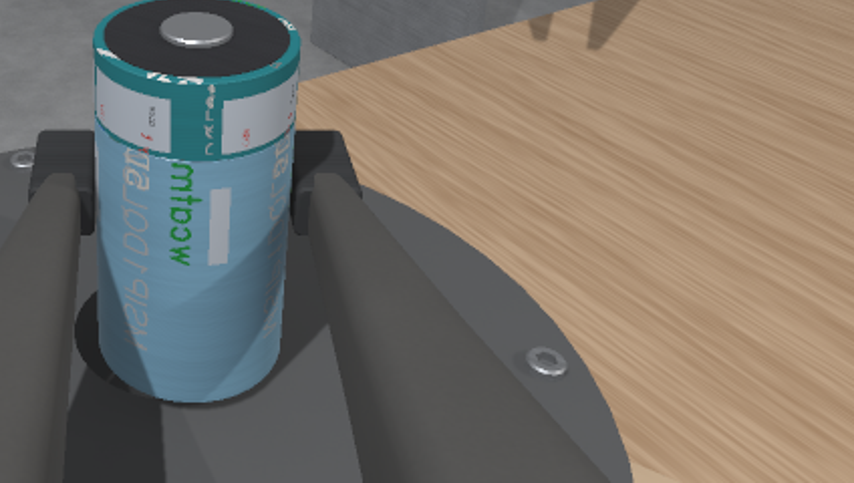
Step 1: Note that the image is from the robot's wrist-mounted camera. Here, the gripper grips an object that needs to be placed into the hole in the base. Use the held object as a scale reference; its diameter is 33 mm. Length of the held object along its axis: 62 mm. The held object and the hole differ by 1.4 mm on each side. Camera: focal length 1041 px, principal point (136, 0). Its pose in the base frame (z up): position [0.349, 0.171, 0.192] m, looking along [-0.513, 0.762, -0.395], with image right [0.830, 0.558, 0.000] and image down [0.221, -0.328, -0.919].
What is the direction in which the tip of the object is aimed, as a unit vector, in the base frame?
[0.00, 0.00, -1.00]
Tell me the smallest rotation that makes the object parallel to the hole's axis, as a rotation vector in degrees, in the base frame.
[0, 0, 0]
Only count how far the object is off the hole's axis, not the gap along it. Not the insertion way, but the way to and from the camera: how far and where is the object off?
5 mm too close to the camera
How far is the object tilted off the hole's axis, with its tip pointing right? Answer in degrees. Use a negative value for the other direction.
0
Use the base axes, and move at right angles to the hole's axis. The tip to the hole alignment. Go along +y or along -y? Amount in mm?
+y, 2 mm
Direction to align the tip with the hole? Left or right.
Left
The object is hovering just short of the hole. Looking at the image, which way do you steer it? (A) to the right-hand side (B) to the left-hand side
B
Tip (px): (188, 336)
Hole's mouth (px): (169, 328)
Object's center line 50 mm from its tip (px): (194, 94)
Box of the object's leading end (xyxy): [98, 278, 279, 404]
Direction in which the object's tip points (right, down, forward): [0.00, 0.92, 0.40]
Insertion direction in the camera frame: [0.00, 0.92, 0.40]
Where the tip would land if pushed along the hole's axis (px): (188, 346)
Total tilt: 0°
